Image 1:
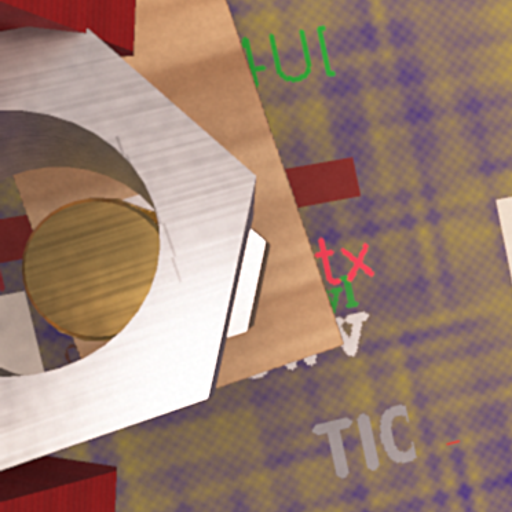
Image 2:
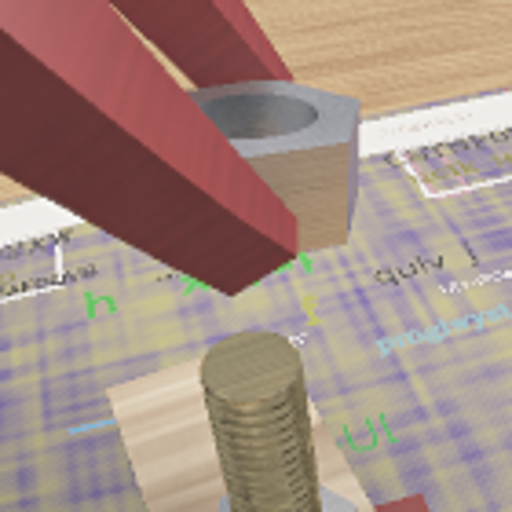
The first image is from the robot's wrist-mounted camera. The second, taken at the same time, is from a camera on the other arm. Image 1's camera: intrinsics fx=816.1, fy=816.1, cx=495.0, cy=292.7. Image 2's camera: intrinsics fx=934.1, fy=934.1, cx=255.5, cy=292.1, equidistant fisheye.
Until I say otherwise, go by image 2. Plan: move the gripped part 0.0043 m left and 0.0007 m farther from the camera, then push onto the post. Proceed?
Not yet. Swing the gripped part's back end 6° left and 7° closer to the camera, pivoting on its leading end. Then make that move, and guide it straight on.
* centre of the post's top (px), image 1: (98, 269)
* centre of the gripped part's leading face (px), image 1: (61, 271)
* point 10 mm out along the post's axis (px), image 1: (69, 268)
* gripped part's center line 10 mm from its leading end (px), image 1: (29, 250)
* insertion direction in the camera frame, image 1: [-0.20, -0.03, 0.98]
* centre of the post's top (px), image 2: (249, 362)
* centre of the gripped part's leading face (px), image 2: (255, 212)
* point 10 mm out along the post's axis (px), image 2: (240, 311)
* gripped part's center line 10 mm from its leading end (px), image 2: (252, 141)
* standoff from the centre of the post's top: 0.0267 m
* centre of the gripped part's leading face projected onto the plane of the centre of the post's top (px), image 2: (278, 360)
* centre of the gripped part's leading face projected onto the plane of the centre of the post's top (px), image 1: (141, 271)

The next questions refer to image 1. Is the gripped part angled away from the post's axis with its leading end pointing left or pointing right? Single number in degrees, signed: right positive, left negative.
-6

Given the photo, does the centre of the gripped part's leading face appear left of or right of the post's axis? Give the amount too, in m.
0.0043 m right
